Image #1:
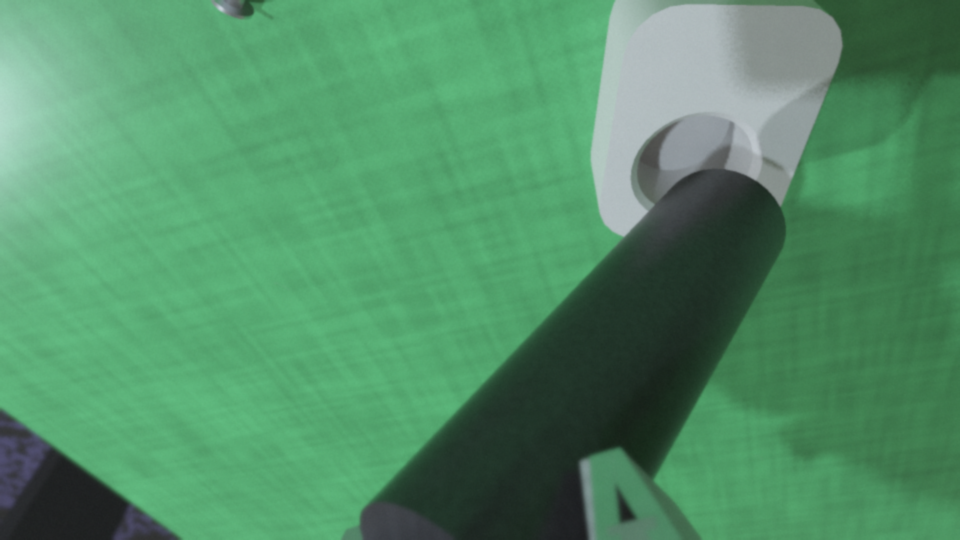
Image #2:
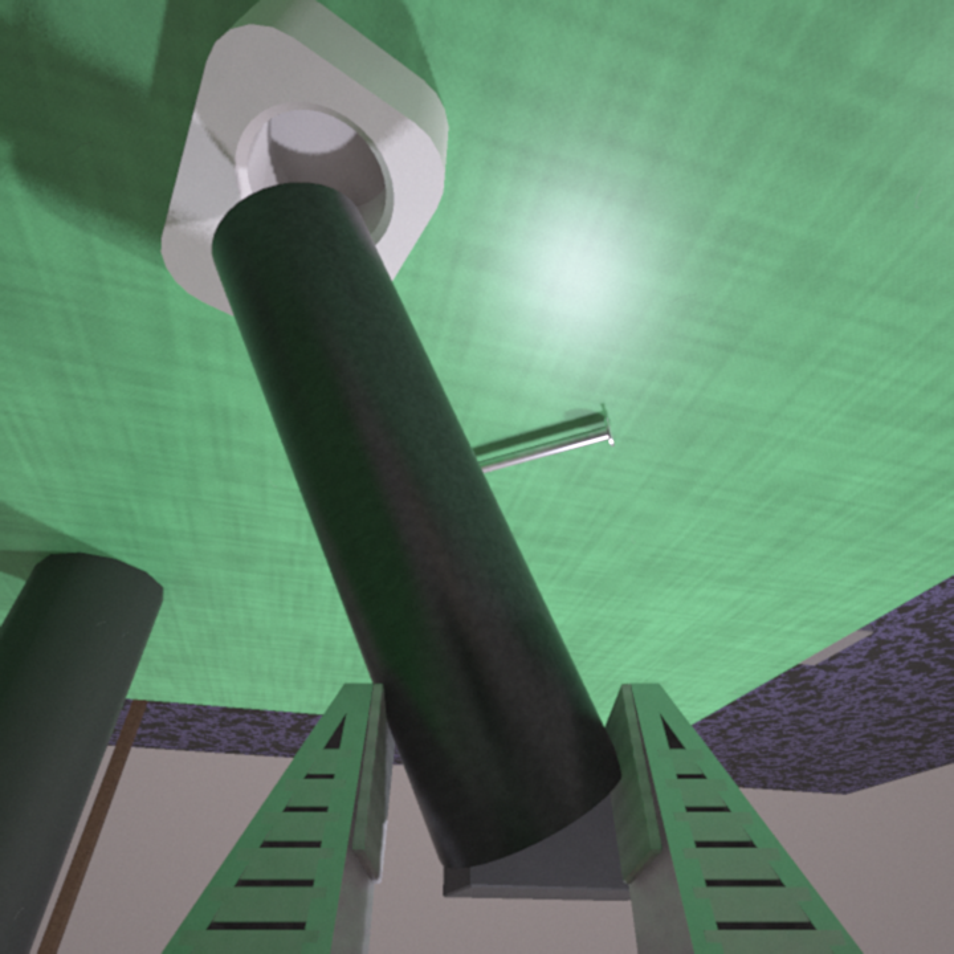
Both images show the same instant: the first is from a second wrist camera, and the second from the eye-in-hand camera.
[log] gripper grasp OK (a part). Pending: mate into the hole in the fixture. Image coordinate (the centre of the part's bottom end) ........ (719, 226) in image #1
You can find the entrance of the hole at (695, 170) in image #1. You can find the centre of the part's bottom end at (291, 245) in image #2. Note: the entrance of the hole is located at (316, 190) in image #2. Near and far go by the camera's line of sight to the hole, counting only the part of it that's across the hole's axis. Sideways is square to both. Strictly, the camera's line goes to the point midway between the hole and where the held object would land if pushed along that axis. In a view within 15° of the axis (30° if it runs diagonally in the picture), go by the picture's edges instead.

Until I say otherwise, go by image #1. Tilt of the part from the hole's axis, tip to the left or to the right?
right

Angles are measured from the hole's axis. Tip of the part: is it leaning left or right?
Right.

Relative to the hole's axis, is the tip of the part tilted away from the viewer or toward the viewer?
away

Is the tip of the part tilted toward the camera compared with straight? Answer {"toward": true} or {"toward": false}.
{"toward": false}

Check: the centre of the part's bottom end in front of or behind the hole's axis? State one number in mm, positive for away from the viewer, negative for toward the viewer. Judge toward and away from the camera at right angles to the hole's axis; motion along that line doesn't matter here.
0
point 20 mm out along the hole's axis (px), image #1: (713, 215)
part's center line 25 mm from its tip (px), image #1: (680, 278)
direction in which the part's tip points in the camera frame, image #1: [0.58, -0.48, 0.66]
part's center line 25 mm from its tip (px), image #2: (338, 354)
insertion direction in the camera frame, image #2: [0.00, -0.77, 0.64]
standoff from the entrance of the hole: 24 mm
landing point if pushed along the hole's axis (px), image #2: (314, 189)
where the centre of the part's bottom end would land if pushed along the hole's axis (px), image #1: (696, 170)
